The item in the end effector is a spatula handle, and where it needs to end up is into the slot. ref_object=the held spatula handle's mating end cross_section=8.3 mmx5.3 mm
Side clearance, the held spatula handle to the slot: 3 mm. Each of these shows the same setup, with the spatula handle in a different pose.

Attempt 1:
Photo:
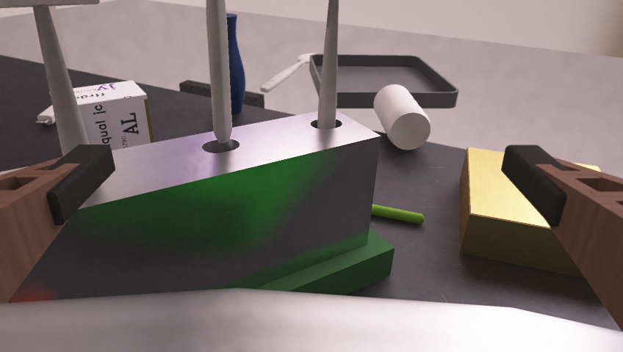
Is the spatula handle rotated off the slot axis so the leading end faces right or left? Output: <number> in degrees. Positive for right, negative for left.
0

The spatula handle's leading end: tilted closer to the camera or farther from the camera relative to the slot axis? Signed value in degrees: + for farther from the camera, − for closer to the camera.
-6
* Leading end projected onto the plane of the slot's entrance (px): (223, 142)

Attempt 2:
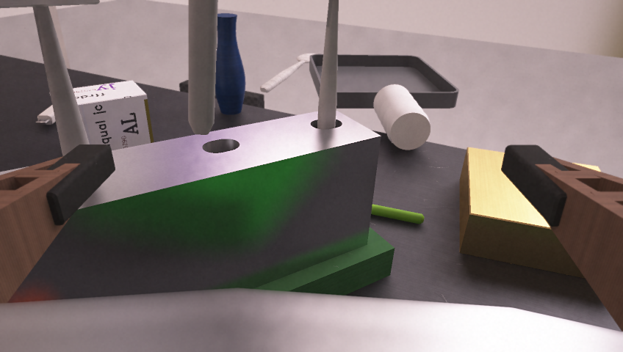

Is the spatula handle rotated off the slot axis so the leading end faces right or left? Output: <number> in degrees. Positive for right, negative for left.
-5

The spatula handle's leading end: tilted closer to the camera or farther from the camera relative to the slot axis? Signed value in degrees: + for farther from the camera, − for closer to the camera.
3
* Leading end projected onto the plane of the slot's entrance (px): (204, 165)

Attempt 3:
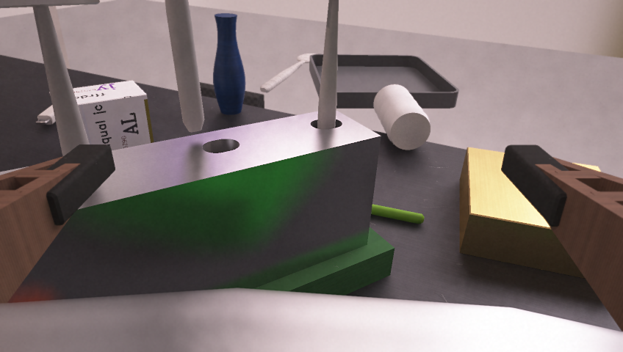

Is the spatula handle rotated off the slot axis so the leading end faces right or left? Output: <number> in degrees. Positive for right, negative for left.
2

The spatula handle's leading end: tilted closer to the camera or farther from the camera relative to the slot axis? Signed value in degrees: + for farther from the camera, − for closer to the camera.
-7
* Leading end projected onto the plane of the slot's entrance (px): (195, 138)

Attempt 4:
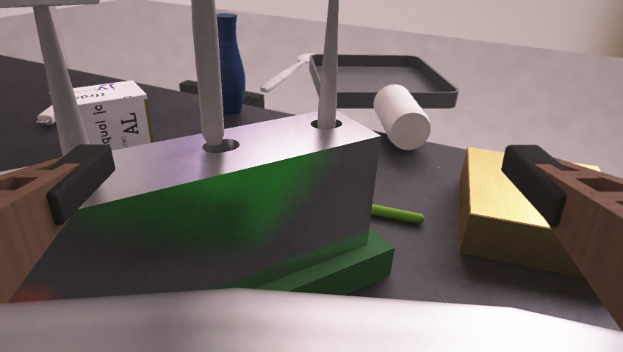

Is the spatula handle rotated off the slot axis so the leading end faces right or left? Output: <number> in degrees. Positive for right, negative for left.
0

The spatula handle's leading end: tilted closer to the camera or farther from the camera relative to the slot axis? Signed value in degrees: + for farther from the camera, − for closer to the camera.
0
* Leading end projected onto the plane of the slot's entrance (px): (214, 145)

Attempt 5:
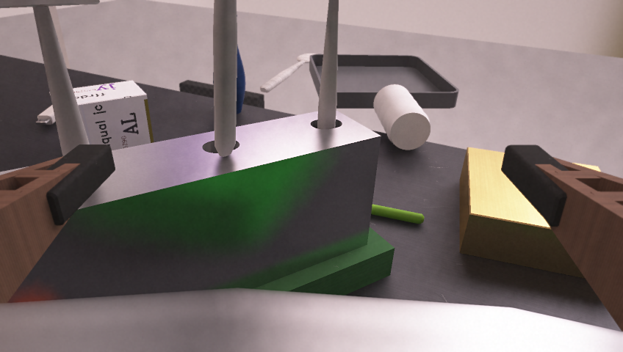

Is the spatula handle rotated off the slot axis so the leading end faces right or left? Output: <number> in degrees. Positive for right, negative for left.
-3

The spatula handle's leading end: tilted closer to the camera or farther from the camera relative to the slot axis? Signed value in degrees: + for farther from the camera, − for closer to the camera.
4
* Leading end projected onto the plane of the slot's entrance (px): (225, 155)

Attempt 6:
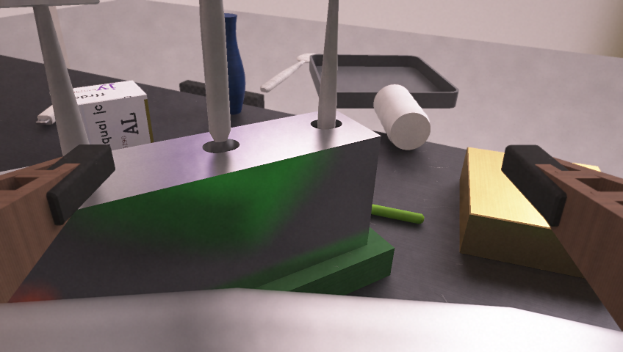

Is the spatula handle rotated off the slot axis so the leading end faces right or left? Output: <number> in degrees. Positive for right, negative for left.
0

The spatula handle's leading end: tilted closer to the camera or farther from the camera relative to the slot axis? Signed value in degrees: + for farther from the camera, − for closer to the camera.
0
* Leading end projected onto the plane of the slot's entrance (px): (221, 145)

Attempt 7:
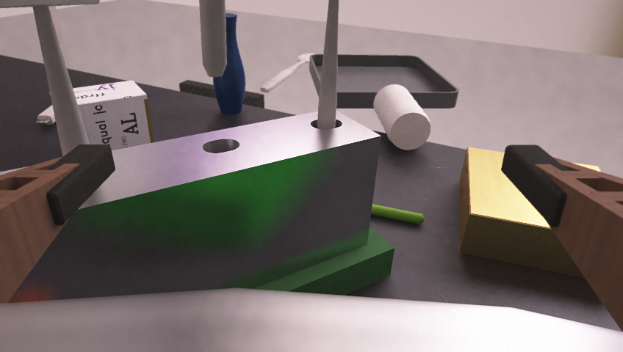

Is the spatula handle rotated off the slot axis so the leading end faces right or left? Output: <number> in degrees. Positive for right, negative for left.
-2

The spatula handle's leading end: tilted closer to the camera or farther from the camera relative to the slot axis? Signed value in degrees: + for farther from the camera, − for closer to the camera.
-3
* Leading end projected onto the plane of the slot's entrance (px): (220, 149)

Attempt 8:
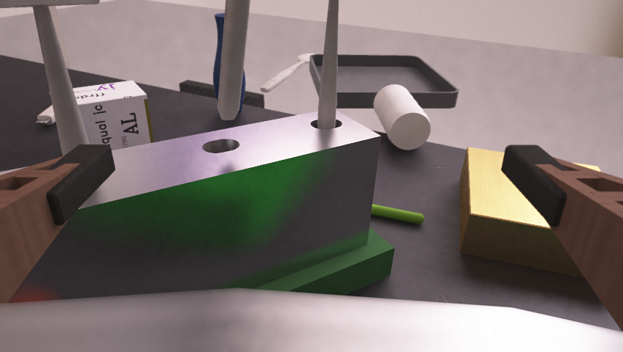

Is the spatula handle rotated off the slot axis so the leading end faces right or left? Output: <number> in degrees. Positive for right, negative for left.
-8

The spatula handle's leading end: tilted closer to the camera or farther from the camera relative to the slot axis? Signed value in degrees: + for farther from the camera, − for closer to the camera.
-3
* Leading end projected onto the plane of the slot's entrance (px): (229, 144)
